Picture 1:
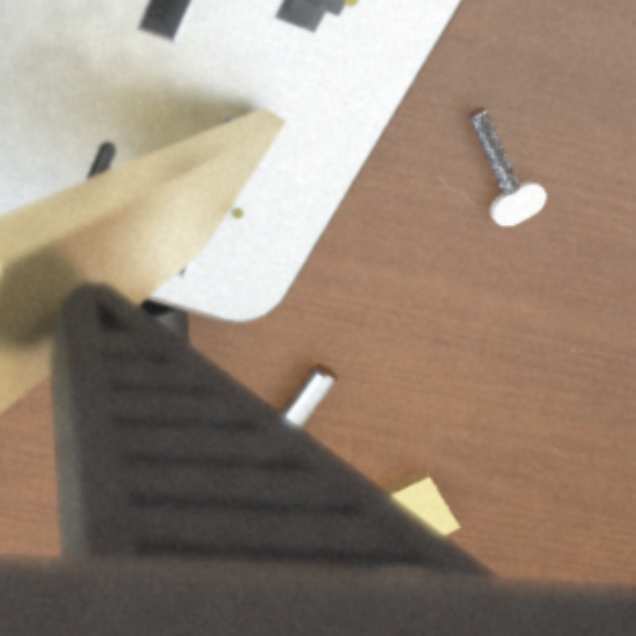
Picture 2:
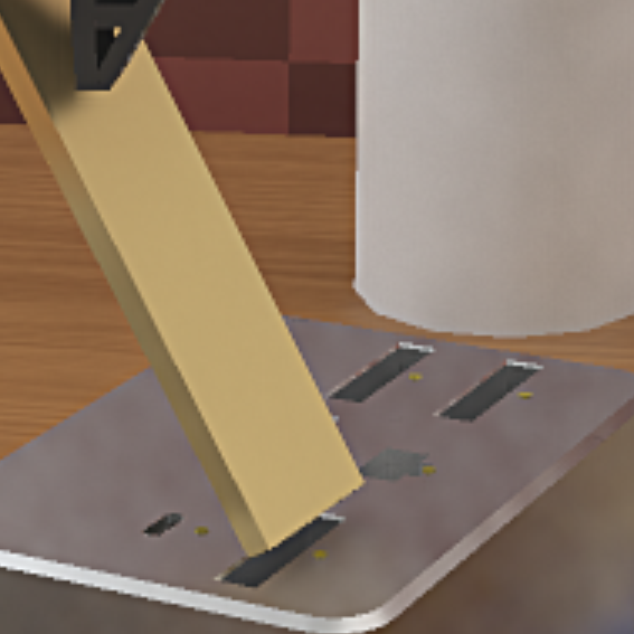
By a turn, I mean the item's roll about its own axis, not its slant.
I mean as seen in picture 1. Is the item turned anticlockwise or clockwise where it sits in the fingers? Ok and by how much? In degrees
23.9 degrees clockwise
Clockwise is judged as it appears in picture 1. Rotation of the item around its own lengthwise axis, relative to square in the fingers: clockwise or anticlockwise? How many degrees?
23.9 degrees clockwise
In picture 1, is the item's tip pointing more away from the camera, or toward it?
away
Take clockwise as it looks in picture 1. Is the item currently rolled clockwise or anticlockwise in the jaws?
clockwise
